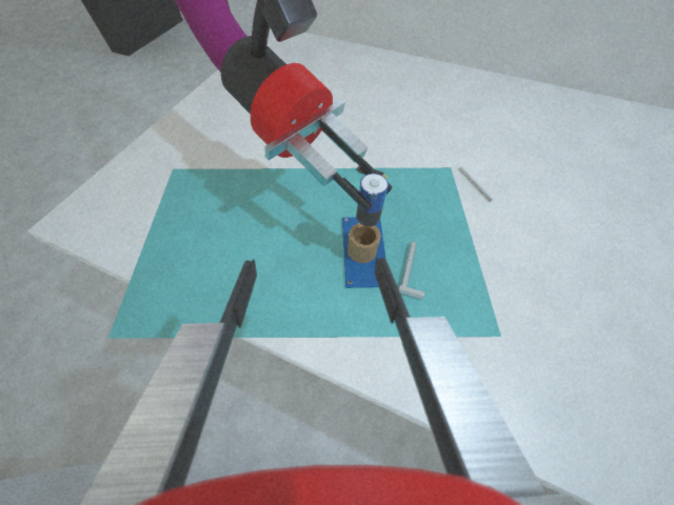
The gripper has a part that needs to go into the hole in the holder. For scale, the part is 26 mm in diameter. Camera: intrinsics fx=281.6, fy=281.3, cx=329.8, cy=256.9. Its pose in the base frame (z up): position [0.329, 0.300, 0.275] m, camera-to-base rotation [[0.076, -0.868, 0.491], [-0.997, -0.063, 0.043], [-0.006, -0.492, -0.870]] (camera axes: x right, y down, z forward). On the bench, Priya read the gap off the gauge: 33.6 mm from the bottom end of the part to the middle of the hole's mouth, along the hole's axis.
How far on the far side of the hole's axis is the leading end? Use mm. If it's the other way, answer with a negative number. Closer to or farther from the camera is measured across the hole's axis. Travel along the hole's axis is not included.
0.0
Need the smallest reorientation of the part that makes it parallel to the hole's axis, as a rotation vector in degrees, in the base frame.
[0, 0, 0]
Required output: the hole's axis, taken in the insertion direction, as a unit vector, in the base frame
[0.00, 0.00, -1.00]
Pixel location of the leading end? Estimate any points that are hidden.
(368, 216)
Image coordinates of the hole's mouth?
(364, 234)
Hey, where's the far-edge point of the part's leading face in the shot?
(369, 207)
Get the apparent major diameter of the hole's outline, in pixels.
23
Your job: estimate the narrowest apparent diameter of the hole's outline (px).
18
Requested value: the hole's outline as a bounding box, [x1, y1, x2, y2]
[353, 225, 376, 243]
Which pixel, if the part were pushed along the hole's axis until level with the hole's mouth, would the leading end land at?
(364, 234)
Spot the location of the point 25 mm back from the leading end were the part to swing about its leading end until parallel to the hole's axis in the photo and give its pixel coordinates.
(370, 201)
